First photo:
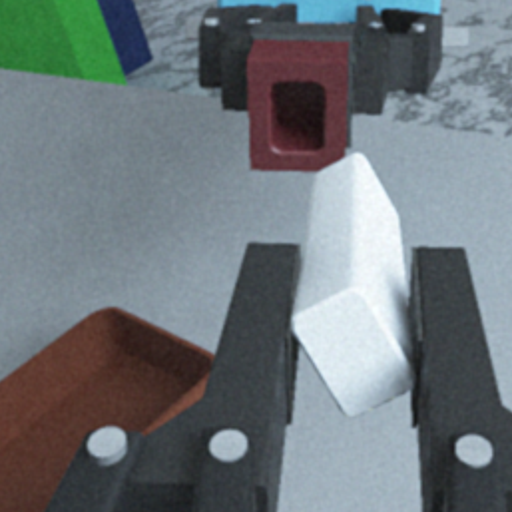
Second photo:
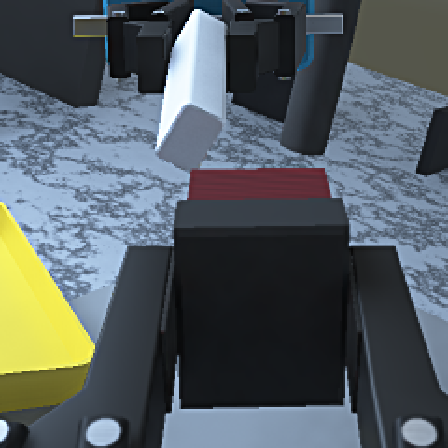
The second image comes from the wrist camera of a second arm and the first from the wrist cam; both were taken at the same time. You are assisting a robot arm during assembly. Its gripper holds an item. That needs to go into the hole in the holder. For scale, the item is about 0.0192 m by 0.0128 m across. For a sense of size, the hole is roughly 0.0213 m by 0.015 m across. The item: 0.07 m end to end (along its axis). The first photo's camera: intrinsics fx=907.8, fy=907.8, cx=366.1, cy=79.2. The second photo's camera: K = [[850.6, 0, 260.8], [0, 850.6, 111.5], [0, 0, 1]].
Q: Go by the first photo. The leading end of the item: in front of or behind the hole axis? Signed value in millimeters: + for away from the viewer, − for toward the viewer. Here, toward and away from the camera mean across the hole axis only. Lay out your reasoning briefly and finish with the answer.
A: The first photo: tip at (355, 198), hole at (297, 118)
The second photo: tip at (190, 140), hole at (258, 242)
Let g be the gap along the axis, d the offset away from the first photo's camera, and s the offset to the right in the first photo
s ≈ 16.7 mm
In the first photo it looks 15.5 mm out along the axis: 0.41 g + 0.91 d - 0.07 s = 15.5
In the second photo it looks 28.0 mm out along the axis: 0.45 g - 0.89 d - 0.04 s = 28.0
Solving: g = 52.8 mm, d = -5.5 mm
Answer: -5.5
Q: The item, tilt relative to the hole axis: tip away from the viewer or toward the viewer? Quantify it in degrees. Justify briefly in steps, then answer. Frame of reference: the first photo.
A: Tip at (355, 198)
50 mm back along its center line: (354, 296)
If it were straight, that would be at (351, 339)
The difference has a component of 40.6 px toward the viewer
At about 4.83 px/mm, that's 40.6 / 4.83 = 8.4 mm
Its back end leans asin(8.4 / 50) = 10° that way, so its tip points away from the viewer
Answer: away, 10°
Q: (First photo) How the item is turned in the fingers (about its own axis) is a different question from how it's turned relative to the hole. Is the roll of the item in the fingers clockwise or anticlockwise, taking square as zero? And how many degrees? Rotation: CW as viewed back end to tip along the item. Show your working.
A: Across its tip, its midline runs from (333, 210) to (378, 186)
Square in the fingers, that would run from (330, 197) to (381, 199)
So it's rolled about 30° anticlockwise
Answer: anticlockwise, 30°
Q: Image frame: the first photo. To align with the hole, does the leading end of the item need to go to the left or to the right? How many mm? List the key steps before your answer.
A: Tip at (355, 198), hole at (297, 118)
Gap along the axis ≈ 52.6 mm
Pushed straight in, it lands at (358, 105)
Its miss has a component of 59.7 px to the right
Scale that way ≈ 3.57 px/mm
Offset = 59.7 / 3.57 = 16.7 mm
Answer: left, 16.7 mm
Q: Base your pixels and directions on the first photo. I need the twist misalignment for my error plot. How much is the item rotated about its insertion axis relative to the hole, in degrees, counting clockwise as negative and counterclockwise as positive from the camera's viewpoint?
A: 30°
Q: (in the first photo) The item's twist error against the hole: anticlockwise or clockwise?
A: The twist error is anticlockwise.
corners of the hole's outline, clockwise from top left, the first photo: (269, 82), (324, 83), (323, 153), (270, 151)
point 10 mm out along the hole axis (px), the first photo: (294, 133)
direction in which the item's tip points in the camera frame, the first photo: [-0.01, -0.21, 0.98]
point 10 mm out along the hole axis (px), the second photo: (257, 222)
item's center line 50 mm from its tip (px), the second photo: (196, 63)
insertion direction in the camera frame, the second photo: [0.03, 0.31, -0.95]
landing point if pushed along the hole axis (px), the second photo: (176, 225)
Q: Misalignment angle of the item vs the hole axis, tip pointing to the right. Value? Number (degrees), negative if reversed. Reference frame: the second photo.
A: 1
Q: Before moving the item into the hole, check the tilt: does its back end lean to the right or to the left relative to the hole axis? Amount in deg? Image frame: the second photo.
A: left, 1°
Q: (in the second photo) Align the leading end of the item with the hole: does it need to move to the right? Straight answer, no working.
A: yes
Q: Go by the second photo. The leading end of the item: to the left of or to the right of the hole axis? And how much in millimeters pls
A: left, 17.4 mm
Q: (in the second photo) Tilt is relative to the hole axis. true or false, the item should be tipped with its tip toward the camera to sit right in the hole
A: true
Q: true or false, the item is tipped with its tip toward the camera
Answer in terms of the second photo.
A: false
